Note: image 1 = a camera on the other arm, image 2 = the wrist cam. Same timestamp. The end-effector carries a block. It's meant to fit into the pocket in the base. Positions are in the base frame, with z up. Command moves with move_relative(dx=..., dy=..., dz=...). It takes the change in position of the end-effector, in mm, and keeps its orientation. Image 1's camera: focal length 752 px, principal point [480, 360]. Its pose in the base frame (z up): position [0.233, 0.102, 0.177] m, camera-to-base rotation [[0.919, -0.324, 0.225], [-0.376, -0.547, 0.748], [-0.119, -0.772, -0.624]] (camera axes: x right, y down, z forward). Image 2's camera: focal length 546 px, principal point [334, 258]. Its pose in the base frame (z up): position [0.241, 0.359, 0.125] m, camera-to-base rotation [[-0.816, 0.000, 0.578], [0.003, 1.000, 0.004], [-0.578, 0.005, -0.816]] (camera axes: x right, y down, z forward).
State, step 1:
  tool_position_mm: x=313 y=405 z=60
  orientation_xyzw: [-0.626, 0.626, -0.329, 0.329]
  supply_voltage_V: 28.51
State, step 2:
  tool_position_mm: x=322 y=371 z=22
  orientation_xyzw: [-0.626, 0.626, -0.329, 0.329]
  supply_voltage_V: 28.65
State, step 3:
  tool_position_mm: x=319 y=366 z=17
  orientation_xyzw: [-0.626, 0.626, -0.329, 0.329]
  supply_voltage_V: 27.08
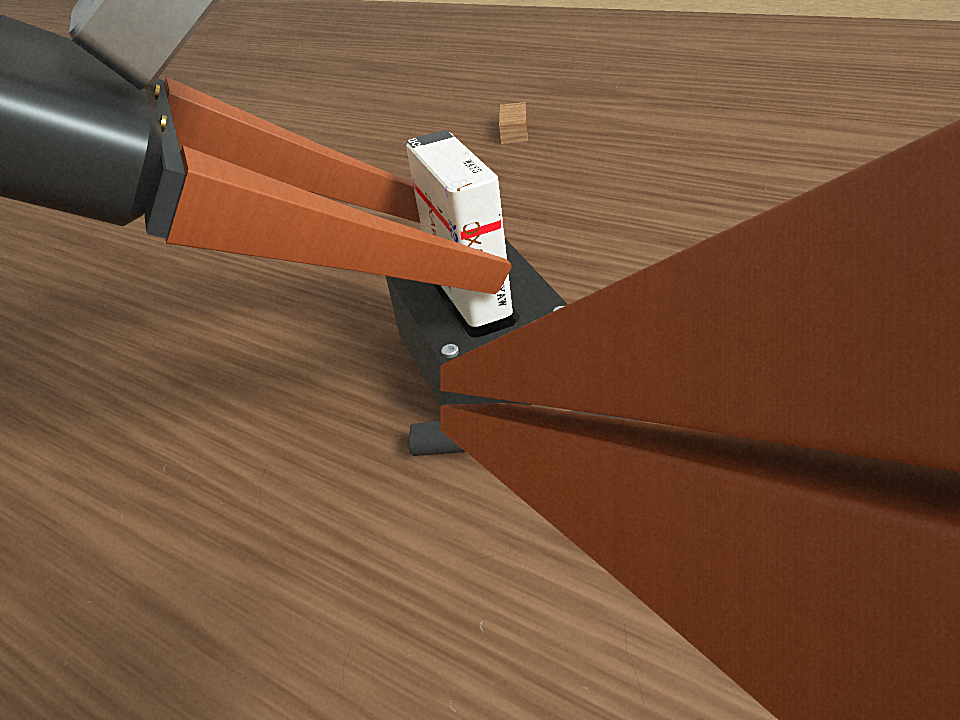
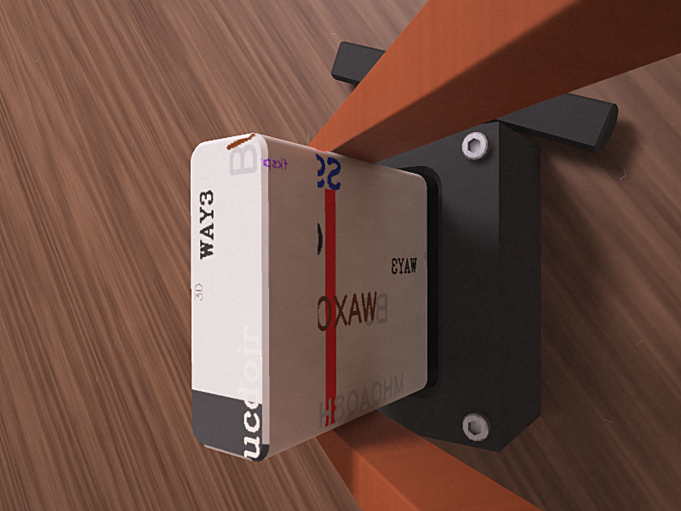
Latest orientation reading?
[-0.626, 0.626, -0.329, 0.329]

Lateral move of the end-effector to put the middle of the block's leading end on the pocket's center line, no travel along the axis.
move_relative(dx=0, dy=0, dz=0)

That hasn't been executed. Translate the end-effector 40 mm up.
move_relative(dx=0, dy=0, dz=40)
